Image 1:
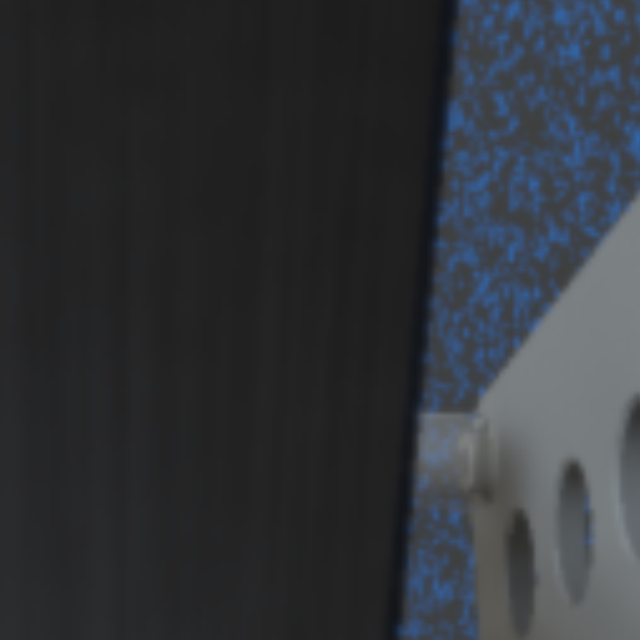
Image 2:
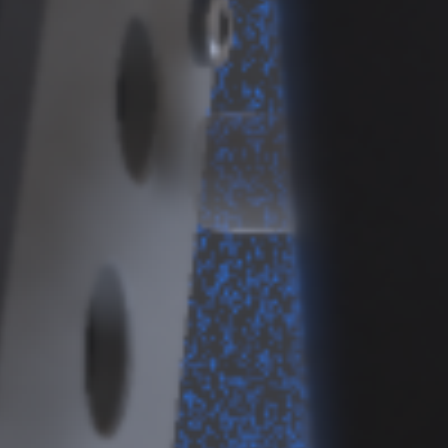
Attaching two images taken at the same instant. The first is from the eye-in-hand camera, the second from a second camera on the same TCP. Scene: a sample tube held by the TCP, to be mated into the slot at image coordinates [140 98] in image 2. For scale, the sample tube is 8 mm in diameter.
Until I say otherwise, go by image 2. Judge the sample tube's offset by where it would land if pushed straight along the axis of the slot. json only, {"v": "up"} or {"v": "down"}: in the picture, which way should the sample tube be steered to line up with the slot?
{"v": "up"}
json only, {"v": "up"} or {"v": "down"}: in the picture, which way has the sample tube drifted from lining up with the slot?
{"v": "down"}
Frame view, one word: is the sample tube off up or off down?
down
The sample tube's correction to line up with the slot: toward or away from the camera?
Toward
